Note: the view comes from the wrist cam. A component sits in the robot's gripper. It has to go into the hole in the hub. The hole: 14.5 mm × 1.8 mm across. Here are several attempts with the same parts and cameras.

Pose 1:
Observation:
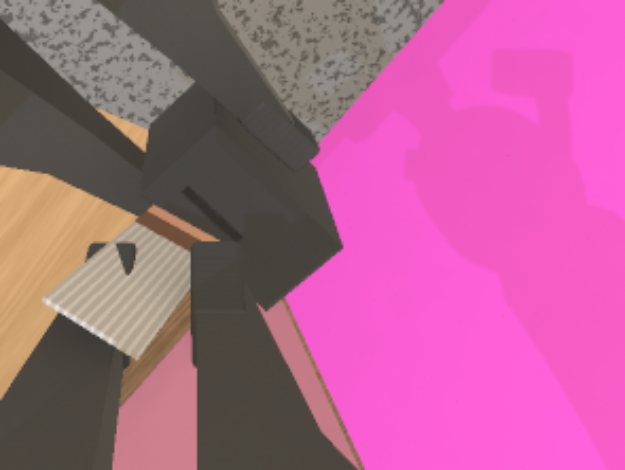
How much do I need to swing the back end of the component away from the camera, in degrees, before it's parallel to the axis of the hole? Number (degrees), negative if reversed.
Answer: 14
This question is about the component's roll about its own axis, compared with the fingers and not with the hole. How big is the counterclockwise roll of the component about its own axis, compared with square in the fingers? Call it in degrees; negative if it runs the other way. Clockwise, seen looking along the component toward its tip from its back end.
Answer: -25
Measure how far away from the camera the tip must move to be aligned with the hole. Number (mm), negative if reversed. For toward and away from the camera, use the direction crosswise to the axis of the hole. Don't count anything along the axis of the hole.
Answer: 2
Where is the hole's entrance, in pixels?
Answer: (212, 215)
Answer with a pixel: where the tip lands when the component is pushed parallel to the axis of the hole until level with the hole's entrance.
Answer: (187, 206)

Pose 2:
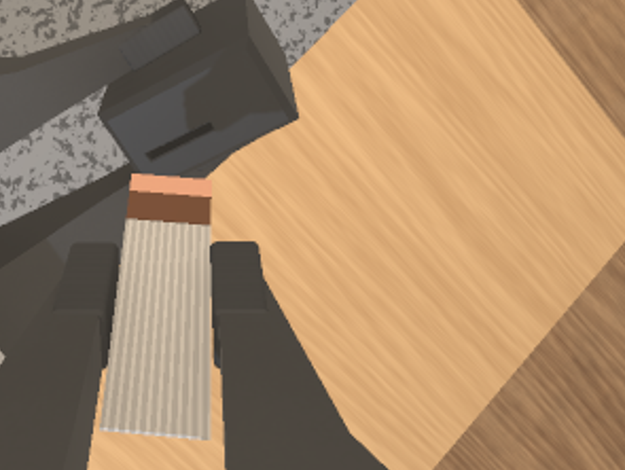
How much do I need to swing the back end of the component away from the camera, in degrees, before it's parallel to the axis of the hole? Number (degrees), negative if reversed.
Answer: -14
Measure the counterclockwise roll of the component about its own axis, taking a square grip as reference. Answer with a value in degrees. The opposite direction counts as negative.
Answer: -6
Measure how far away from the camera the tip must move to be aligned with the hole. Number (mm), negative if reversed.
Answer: 2
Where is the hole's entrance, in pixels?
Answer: (179, 142)
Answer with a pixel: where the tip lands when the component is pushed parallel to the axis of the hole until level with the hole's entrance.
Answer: (177, 130)

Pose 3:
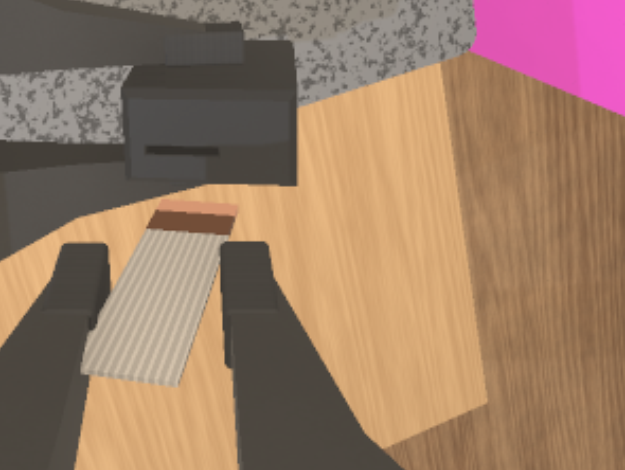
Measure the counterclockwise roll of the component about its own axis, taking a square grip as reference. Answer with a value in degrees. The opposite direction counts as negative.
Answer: 2
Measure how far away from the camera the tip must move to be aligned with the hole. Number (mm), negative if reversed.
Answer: -1
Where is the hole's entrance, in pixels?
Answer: (181, 151)
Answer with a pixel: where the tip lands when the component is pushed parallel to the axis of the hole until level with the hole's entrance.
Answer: (207, 164)

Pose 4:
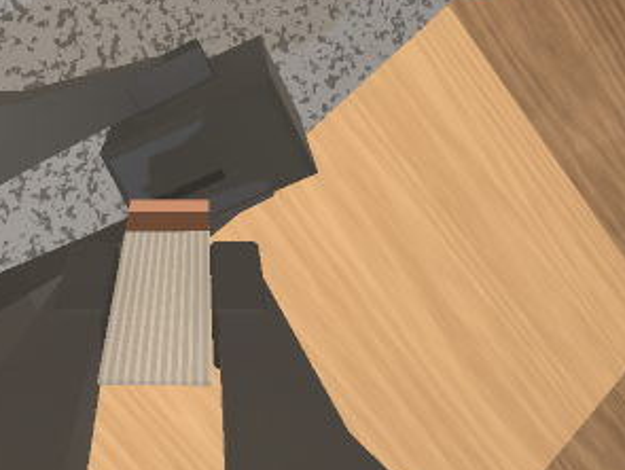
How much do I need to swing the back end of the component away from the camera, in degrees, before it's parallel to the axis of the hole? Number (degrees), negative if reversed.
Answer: -3
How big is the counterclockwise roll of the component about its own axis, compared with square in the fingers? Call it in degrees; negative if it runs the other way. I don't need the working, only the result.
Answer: 0
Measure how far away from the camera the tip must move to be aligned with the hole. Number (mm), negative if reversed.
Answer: -1
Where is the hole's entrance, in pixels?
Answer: (187, 190)
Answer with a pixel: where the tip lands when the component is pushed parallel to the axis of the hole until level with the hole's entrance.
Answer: (170, 194)

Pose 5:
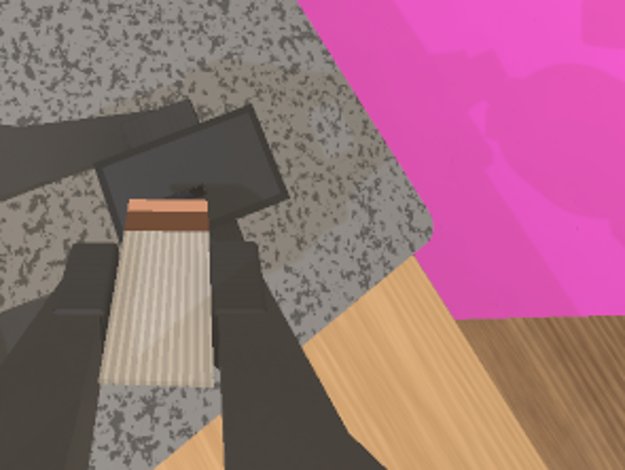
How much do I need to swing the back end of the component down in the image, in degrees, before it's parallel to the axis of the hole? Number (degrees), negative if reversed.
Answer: -29
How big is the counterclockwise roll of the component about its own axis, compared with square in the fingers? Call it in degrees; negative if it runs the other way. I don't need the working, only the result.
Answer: -2
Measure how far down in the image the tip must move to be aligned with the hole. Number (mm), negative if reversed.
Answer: 0
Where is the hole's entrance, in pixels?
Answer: (169, 202)
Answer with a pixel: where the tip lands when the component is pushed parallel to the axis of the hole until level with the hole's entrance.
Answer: (169, 203)

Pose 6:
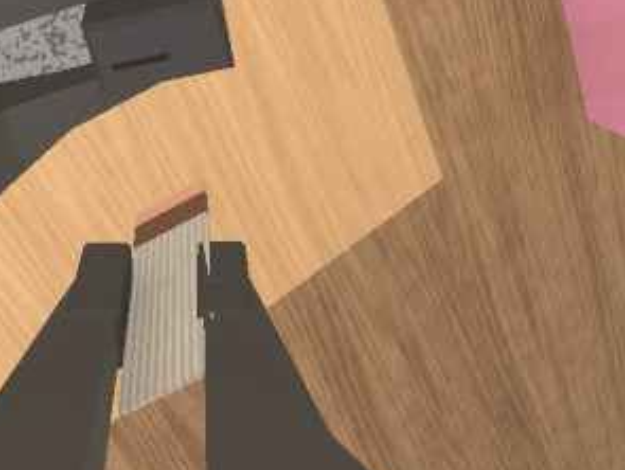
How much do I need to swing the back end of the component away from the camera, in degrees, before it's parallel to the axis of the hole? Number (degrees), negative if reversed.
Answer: 8
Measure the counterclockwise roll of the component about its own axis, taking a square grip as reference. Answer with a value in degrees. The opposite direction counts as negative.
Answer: 29
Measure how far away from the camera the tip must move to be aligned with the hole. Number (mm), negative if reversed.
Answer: 4
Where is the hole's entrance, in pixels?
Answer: (140, 62)
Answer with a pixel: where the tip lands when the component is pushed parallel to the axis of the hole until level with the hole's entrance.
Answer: (168, 50)

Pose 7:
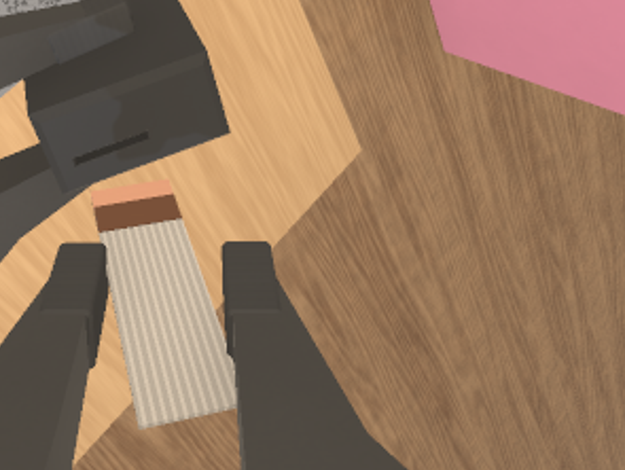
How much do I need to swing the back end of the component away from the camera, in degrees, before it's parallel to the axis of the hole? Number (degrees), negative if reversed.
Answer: 0
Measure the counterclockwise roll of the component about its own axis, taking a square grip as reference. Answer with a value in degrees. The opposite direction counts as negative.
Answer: -2
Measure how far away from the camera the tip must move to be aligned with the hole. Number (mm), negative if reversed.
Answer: -1
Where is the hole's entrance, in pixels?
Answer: (111, 149)
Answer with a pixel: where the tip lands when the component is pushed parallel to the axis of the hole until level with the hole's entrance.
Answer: (119, 151)

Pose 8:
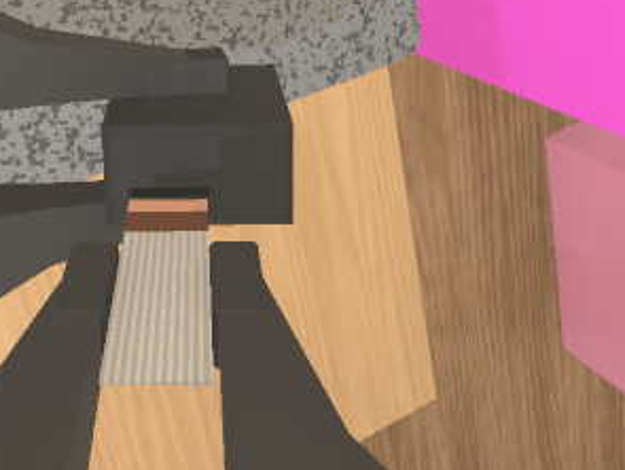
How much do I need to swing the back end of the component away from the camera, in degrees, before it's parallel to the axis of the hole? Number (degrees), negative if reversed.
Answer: 0
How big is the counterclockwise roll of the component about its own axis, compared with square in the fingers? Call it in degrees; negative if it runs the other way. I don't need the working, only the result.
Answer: 0
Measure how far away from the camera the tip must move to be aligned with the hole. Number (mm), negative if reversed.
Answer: 0
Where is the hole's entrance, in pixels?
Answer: (169, 192)
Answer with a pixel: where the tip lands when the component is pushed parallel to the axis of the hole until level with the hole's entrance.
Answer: (169, 192)
